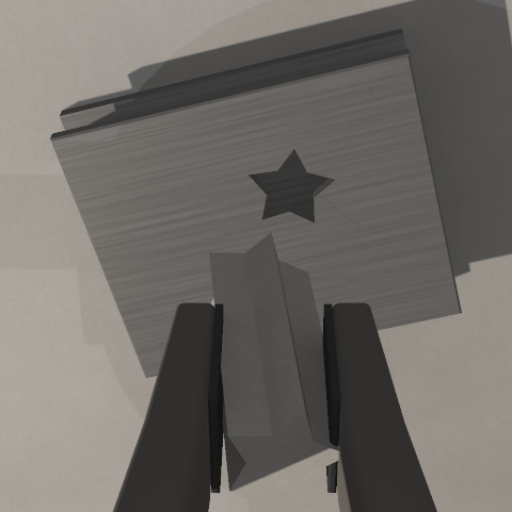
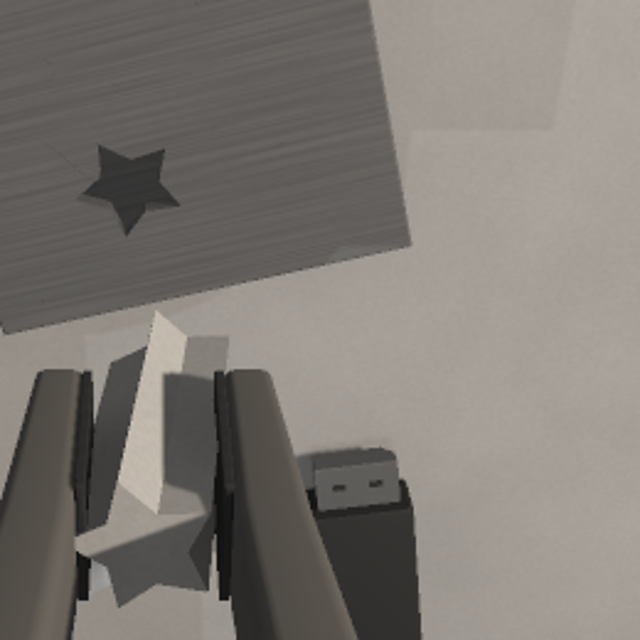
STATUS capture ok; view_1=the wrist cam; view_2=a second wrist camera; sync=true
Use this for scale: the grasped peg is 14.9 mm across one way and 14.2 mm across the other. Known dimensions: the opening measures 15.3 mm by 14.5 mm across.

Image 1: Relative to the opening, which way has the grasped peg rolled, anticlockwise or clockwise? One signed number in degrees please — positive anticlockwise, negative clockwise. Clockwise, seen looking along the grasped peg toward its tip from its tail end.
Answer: -14
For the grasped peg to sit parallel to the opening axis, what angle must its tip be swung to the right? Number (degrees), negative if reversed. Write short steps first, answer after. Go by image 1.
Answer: Tip at (254, 275)
30 mm back along its center line: (278, 427)
If it were straight, that would be at (251, 413)
The difference has a component of 26.9 px to the right
At about 8.4 px/mm, that's 26.9 / 8.4 = 3.2 mm
Its tail end leans asin(3.2 / 30) = 6° that way, so its tip points to the left
Answer: 6
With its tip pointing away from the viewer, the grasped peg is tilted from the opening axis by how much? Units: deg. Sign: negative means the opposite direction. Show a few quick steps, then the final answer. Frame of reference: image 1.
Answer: If it were straight, the grasped peg would be seen about 33° from end-on
It's seen about 38° from end-on
Its tail end leans 38 - 33 = 5° away from the viewer, so its tip points toward the viewer
Answer: -5
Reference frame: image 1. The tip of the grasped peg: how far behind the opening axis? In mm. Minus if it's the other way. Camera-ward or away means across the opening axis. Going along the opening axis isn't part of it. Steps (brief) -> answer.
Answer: Image 1: tip at (254, 275), opening at (291, 189)
Image 2: tip at (175, 366), opening at (128, 187)
Let g be the gap along the axis, d the offset away from image 1's camera, and s the offset to the right in image 1
s ≈ -5.9 mm
In image 1 it looks 12.1 mm out along the axis: 0.47 g + 0.88 d + 0.03 s = 12.1
In image 2 it looks 21.2 mm out along the axis: 0.44 g - 0.9 d + 0.04 s = 21.2
Solving: g = 36.9 mm, d = -5.8 mm
Answer: -5.8
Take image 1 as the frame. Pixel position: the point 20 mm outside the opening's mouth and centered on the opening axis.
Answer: (293, 249)
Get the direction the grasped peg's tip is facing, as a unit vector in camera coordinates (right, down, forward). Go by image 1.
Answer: [-0.11, -0.57, 0.82]
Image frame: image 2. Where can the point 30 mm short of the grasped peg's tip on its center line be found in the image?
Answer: (148, 516)
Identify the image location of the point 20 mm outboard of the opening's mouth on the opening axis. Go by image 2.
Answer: (126, 256)
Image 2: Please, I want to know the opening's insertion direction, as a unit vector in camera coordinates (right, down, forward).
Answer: [0.00, -0.50, 0.87]
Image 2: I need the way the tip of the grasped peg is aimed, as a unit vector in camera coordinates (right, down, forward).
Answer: [0.11, -0.43, 0.90]
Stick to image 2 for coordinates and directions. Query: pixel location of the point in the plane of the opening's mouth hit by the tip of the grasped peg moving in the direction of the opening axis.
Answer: (170, 223)
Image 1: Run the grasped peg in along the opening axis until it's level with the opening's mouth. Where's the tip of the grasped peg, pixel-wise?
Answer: (256, 160)
